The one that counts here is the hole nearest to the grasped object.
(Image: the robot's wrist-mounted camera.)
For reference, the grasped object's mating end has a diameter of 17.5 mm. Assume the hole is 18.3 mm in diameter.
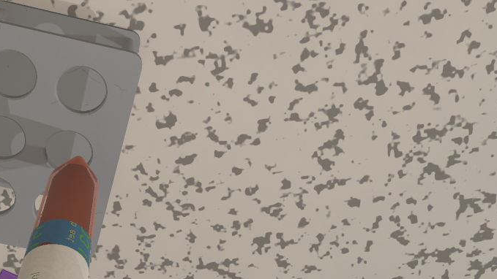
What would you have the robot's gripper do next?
Tilt the grasped object's rear end 4° towards the camera, pivoting on its tip. Shift the grasped object 5 mm left. Then guide it straight in.
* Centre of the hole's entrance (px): (67, 153)
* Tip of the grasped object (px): (78, 160)
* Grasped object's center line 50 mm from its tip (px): (57, 259)
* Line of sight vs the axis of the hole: 28°
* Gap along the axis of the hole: 4 mm
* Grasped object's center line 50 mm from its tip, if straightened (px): (55, 250)
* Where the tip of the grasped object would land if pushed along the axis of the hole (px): (79, 156)
